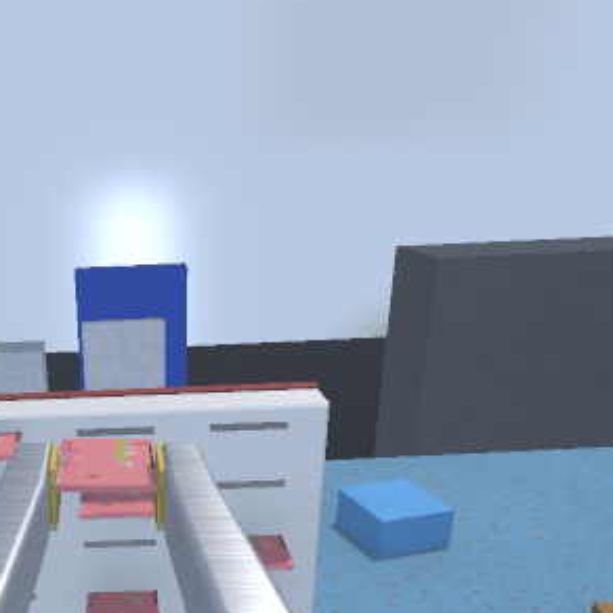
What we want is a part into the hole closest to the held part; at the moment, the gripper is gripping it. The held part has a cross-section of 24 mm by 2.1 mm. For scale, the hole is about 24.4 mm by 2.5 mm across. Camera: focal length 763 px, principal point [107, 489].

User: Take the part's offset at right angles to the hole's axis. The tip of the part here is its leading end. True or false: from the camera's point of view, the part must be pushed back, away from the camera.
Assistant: True
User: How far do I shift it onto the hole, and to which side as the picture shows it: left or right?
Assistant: 2.5 mm to the right
